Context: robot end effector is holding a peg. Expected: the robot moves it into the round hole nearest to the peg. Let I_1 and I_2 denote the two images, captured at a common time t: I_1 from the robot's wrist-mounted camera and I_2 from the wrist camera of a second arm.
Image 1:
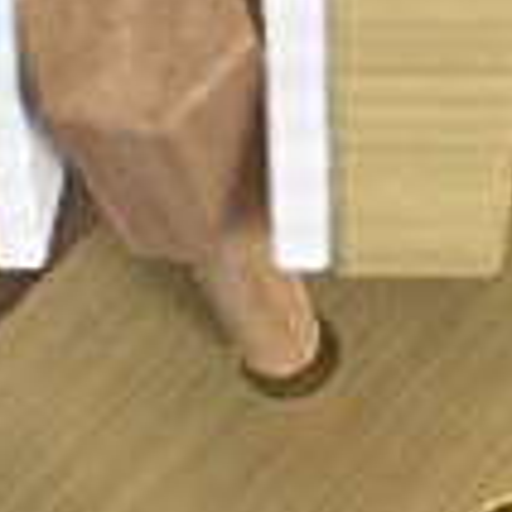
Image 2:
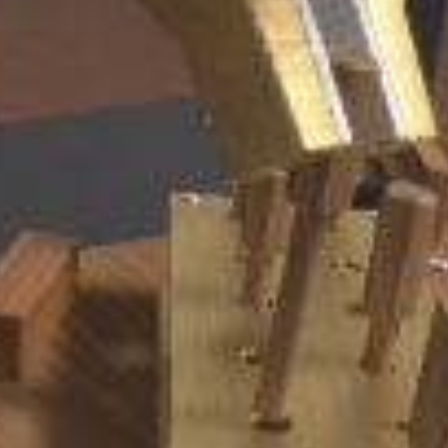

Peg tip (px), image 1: (278, 336)
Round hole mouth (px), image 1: (288, 349)
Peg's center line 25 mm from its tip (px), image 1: (239, 253)
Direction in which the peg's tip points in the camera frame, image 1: [0.06, 0.17, 0.98]
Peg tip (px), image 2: (269, 410)
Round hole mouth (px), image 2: (271, 421)
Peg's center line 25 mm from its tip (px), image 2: (297, 288)
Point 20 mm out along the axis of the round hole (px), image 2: (286, 322)
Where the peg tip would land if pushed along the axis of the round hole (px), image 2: (268, 421)
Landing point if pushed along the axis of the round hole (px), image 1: (281, 345)
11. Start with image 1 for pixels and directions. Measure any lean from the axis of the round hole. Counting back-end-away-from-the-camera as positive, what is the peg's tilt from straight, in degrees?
-4.1 degrees
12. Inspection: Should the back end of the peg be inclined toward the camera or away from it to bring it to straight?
The back end should be inclined 4.1° away from the camera.
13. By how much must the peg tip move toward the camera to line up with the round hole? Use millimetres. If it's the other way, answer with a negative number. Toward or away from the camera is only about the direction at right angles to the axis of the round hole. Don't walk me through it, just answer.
0
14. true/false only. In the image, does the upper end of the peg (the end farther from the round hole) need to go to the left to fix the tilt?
false
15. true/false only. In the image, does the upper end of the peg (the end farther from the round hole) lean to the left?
true
